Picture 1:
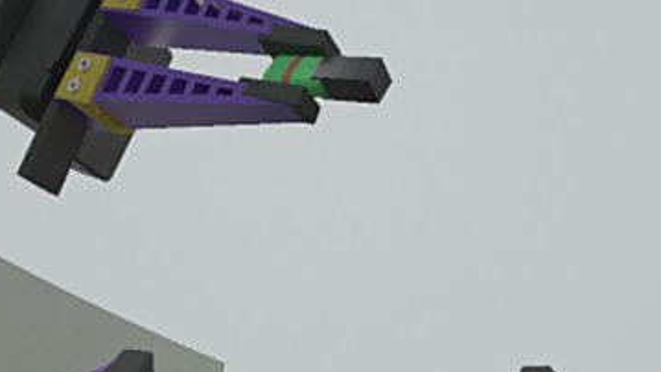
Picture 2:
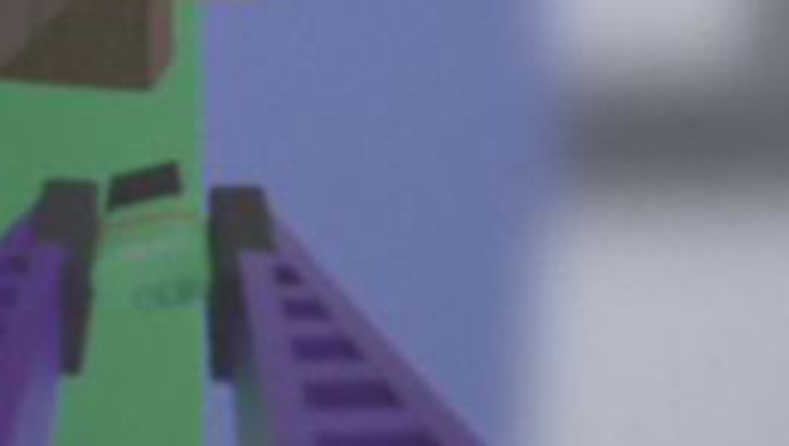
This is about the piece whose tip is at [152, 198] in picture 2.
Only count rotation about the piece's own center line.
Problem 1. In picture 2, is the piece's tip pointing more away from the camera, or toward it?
Away
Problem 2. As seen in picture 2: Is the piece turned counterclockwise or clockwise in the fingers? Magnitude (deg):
Counterclockwise, 16 degrees
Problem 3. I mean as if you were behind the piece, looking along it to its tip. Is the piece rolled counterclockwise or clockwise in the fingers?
Counterclockwise
